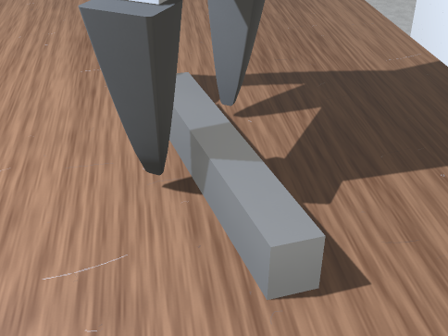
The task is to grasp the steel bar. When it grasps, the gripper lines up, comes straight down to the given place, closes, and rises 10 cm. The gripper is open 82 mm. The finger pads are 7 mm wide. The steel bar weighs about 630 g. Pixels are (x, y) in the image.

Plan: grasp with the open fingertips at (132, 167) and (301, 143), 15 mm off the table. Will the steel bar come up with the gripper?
Yes
